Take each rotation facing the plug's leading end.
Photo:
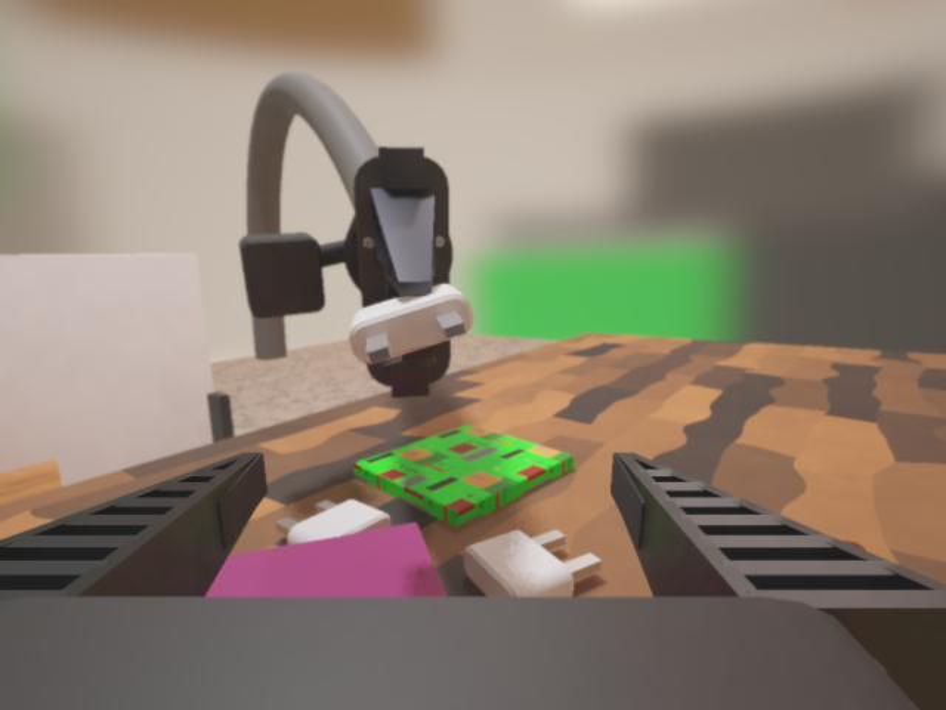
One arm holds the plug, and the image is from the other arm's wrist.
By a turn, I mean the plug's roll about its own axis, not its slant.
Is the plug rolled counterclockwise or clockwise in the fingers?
Counterclockwise
